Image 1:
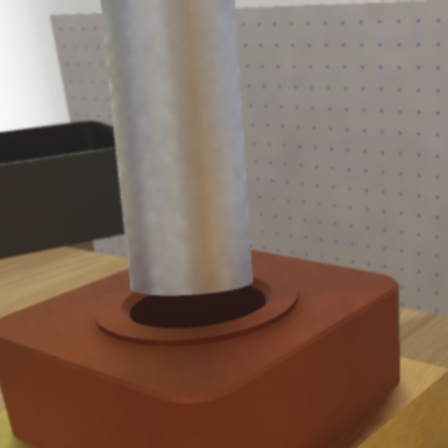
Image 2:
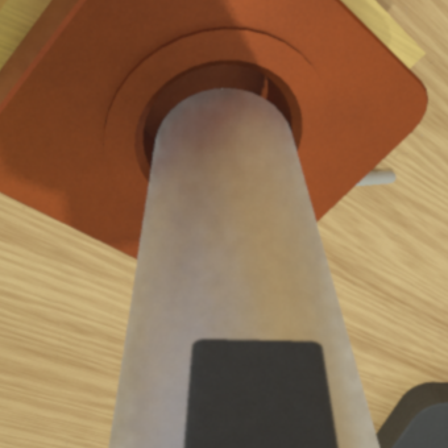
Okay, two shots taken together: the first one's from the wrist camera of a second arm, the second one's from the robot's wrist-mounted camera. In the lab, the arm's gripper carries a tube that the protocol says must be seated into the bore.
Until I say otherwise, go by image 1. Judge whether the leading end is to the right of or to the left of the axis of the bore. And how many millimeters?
0.8 mm left
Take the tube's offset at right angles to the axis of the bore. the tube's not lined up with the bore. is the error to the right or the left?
to the left
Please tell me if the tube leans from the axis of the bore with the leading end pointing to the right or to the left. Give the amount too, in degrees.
3 degrees left
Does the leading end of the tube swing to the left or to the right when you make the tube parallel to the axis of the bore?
Right
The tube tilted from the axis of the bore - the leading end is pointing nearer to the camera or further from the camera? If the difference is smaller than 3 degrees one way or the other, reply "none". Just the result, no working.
Nearer
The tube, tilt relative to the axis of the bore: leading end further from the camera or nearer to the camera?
Nearer
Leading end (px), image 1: x=192, y=284
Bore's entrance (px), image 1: x=197, y=298
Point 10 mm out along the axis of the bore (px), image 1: x=192, y=262
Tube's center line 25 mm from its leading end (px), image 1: x=184, y=188
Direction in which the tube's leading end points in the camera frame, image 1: [0.03, 0.97, 0.25]
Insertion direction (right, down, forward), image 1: [0.04, 0.90, 0.43]
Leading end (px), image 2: x=224, y=152
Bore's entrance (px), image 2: x=220, y=140
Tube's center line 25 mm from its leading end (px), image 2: x=228, y=217
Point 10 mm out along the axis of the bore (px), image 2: x=230, y=162
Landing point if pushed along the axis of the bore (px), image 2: x=220, y=143
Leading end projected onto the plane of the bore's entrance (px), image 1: x=194, y=298
